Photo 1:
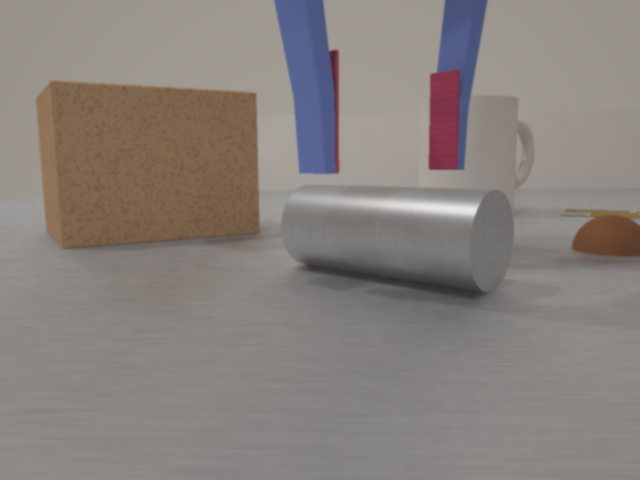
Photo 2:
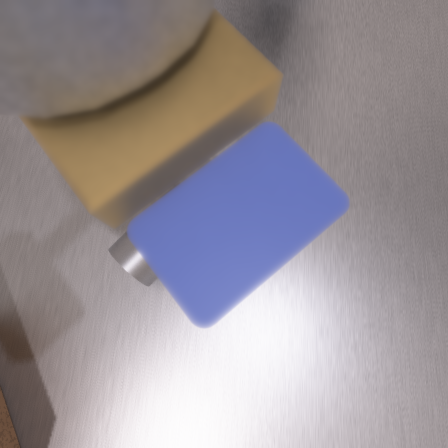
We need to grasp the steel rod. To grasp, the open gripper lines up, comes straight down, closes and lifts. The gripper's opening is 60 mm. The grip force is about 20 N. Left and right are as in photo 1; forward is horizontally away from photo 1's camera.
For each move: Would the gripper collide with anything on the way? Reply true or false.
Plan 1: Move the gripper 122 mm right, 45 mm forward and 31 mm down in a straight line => true
